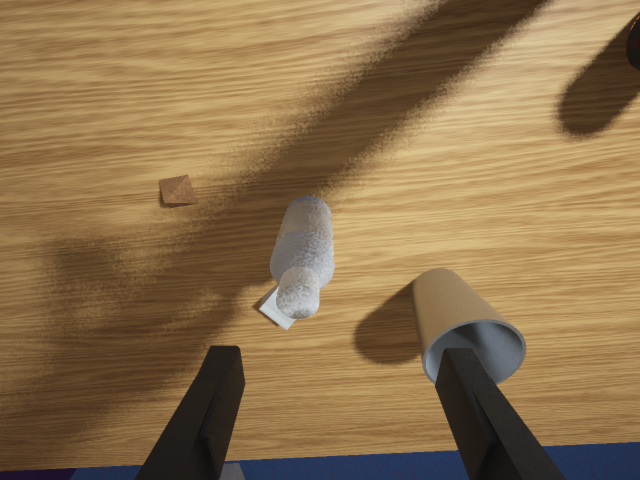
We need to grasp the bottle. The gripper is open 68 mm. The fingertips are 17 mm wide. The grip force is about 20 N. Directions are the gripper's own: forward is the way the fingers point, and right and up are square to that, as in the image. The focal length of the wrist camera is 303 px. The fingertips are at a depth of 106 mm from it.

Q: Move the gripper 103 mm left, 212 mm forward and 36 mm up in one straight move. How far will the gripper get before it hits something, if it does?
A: All the way

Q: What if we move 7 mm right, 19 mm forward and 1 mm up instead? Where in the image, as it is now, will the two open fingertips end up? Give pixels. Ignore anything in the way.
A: (272, 324) and (441, 326)

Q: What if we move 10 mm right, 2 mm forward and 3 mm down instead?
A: (274, 367) and (464, 369)

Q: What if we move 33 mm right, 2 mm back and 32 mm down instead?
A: (336, 428) and (512, 430)
